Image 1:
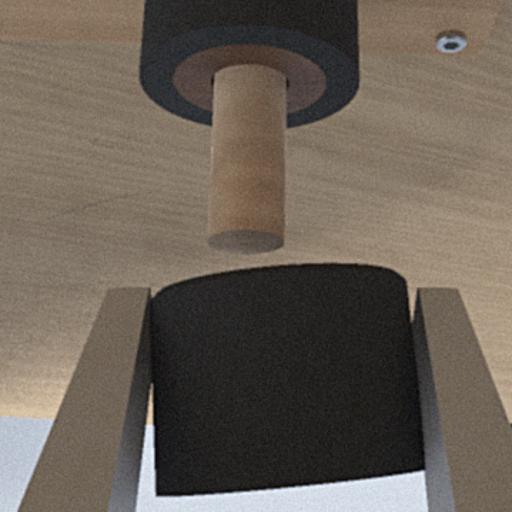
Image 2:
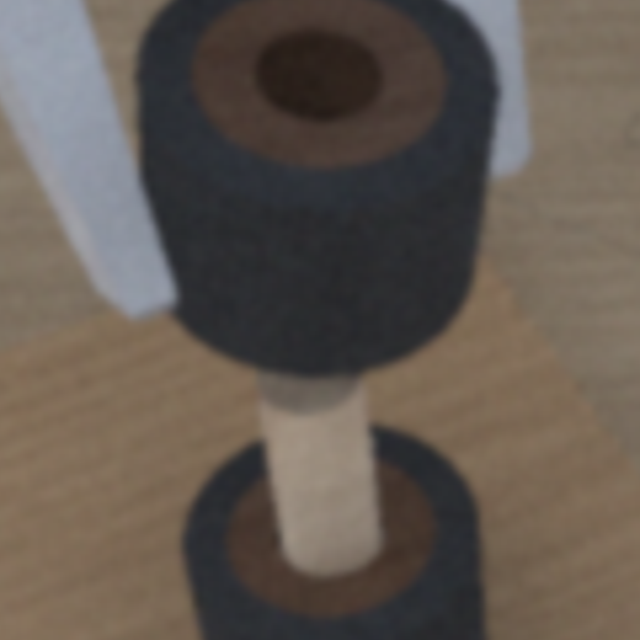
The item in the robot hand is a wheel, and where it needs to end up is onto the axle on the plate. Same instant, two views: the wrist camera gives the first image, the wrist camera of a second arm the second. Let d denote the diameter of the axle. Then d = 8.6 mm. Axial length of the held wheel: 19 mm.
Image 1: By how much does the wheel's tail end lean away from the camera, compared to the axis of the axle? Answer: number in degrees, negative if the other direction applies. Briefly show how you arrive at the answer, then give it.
Leading end at (278, 287)
10 mm back along its center line: (286, 386)
If it were straight, that would be at (277, 385)
The difference has a component of 2.2 px farther from the camera
At about 1.87 px/mm, that's 2.2 / 1.87 = 1.2 mm
Its tail end leans asin(1.2 / 10) = 7° that way, so its leading end points closer to the camera
=> 7
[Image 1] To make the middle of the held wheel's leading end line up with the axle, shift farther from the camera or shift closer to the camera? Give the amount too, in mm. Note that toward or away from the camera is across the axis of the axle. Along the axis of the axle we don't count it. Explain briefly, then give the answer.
Image 1: leading end at (278, 287), axle at (246, 242)
Image 2: leading end at (311, 255), axle at (308, 375)
Let g be the gap along the axis, d the offset away from image 1's camera, and s the offset to the right in image 1
s ≈ 3.6 mm
In image 1 it looks 4.5 mm out along the axis: 0.95 g + 0.32 d - 0.01 s = 4.5
In image 2 it looks 9.3 mm out along the axis: 0.69 g - 0.69 d + 0.23 s = 9.3
Solving: g = 6.7 mm, d = -5.6 mm
=> Farther, 5.6 mm
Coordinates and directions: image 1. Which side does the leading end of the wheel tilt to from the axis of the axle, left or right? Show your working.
Leading end at (278, 287)
10 mm back along its center line: (286, 386)
If it were straight, that would be at (277, 385)
The difference has a component of 8.7 px right
At about 10.11 px/mm, that's 8.7 / 10.11 = 0.9 mm
Its tail end leans asin(0.9 / 10) = 5° that way, so its leading end points left
=> Left
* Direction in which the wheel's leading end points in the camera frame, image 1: [-0.09, -0.95, 0.30]
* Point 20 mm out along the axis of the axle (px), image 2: (280, 186)
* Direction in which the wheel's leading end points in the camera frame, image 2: [-0.10, 0.53, 0.84]
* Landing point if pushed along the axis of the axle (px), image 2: (319, 315)
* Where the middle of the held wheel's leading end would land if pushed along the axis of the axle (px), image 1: (279, 225)
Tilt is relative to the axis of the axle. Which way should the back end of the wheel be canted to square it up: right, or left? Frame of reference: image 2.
It should be canted left.
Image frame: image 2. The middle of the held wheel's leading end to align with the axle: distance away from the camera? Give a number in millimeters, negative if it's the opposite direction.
-6.5
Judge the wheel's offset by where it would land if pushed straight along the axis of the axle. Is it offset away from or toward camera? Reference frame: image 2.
Away
